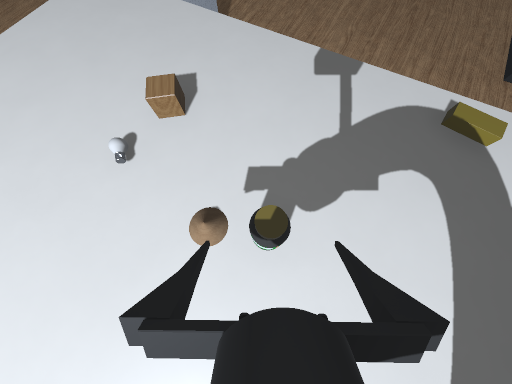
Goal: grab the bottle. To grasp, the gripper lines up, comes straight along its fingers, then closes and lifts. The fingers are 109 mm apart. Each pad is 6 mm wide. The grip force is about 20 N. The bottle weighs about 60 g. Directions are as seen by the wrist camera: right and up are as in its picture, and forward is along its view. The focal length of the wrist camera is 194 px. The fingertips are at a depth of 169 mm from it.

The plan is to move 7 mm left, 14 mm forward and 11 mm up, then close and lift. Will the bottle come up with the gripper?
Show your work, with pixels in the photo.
Open fingertips: (205, 227) and (320, 227)
Their height above the table: 56 mm
Way in: clear.
The fingers overlap it by 22 mm from their tips.
Width at the pads: 39 mm
Once gripped, the pads press on it about 15° from head-on.
Weight: about 60 g
Center of mass: (269, 229)
The pads can hold that.
Answer: Yes

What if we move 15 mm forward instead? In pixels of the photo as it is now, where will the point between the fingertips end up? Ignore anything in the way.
(270, 238)

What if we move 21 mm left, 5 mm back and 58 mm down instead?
(247, 312)

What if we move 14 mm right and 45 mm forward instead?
(281, 232)

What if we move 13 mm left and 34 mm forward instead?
(257, 234)

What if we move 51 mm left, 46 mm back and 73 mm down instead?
(197, 376)

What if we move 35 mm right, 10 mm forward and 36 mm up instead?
(308, 201)

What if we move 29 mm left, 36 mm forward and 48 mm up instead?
(241, 188)

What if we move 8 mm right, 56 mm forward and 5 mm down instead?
(274, 234)
